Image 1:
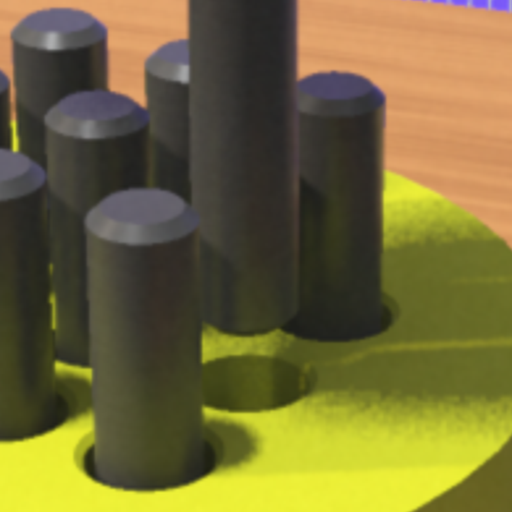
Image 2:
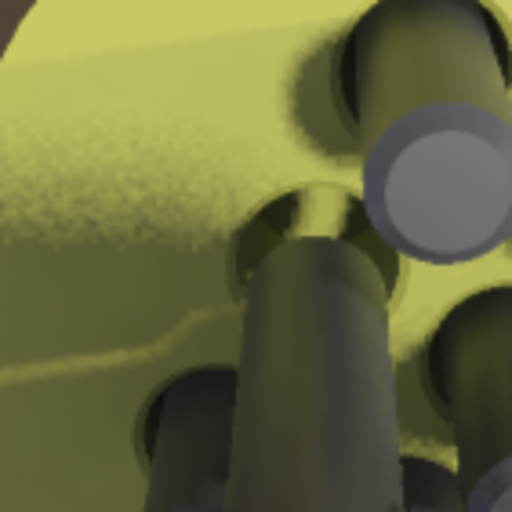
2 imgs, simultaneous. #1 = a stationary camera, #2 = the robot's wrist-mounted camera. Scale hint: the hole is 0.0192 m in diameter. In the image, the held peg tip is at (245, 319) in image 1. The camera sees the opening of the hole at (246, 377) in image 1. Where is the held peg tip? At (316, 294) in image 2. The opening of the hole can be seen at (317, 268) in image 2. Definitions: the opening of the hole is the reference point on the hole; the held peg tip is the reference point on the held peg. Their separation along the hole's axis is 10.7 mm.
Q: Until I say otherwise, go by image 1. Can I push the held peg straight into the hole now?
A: Yes. It's lined up and straight, so guide it straight in.
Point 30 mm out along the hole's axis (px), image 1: (245, 198)
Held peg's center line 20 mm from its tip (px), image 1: (244, 197)
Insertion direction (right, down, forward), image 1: [-0.03, 0.89, 0.45]
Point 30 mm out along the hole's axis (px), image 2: (316, 378)
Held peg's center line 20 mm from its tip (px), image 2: (315, 372)
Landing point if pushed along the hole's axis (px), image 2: (316, 259)
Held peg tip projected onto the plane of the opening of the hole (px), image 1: (246, 381)

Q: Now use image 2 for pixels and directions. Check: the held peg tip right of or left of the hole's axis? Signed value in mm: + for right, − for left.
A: -0.1

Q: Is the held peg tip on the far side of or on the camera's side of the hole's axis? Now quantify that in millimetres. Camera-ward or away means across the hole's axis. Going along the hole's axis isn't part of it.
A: 1.2 mm to the camera's side
